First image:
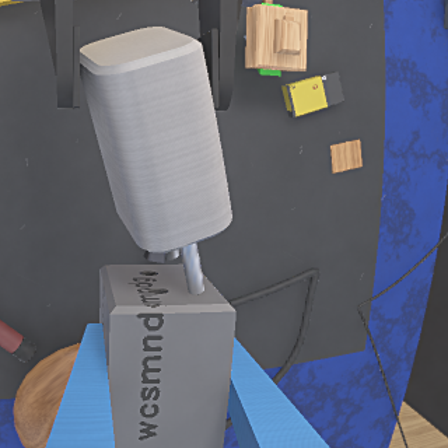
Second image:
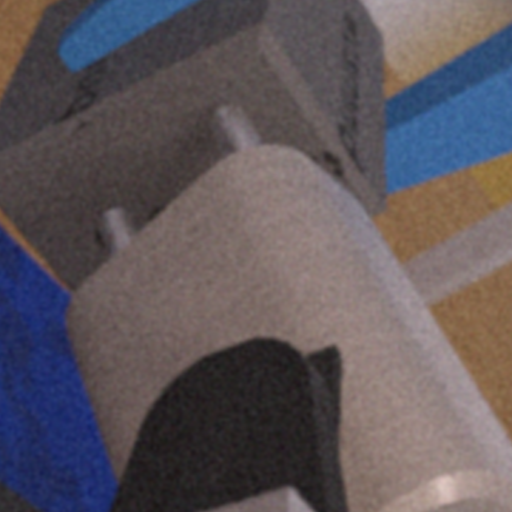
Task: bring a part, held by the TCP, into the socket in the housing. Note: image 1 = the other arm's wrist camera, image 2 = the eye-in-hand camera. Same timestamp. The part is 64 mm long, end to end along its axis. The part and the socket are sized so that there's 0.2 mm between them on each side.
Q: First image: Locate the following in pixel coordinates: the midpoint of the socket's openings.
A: x=153, y=281

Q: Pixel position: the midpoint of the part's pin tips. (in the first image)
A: x=183, y=272

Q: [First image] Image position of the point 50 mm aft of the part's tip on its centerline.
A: x=146, y=99

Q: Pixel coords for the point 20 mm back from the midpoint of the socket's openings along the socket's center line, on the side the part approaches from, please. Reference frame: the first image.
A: x=154, y=211

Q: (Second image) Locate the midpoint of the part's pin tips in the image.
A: x=169, y=169

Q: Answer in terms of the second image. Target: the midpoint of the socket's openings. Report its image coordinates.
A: x=172, y=210

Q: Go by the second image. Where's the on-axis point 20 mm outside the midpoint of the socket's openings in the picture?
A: x=149, y=315

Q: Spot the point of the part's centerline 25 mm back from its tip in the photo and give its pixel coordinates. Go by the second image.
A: x=235, y=310

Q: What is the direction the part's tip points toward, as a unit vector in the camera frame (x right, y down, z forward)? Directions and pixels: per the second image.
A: [-0.37, -0.64, 0.68]

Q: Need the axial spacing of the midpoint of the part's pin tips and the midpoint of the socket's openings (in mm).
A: 4 mm

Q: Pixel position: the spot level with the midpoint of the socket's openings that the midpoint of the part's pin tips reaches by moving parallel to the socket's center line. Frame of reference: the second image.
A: x=174, y=151

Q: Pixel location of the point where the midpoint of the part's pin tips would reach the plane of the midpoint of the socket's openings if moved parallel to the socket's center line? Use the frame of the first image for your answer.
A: x=183, y=286

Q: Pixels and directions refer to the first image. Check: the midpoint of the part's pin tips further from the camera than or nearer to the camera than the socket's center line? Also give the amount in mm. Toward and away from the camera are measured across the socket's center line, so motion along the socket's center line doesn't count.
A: Nearer, 4 mm

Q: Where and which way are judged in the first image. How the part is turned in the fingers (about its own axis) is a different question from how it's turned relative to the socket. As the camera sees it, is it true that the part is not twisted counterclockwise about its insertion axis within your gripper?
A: No

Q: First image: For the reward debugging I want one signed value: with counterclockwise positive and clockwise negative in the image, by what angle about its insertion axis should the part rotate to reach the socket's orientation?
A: -8°

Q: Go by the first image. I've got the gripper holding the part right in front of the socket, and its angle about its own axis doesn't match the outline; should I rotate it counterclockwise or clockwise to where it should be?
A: Rotate it 8° clockwise.

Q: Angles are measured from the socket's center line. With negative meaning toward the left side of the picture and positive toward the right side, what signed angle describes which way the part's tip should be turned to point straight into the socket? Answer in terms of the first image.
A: -12°

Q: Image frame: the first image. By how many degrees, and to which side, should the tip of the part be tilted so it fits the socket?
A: 12° to the left

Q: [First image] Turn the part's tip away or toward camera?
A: toward

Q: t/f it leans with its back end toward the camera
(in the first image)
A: true

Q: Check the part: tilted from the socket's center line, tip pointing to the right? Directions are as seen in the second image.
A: No
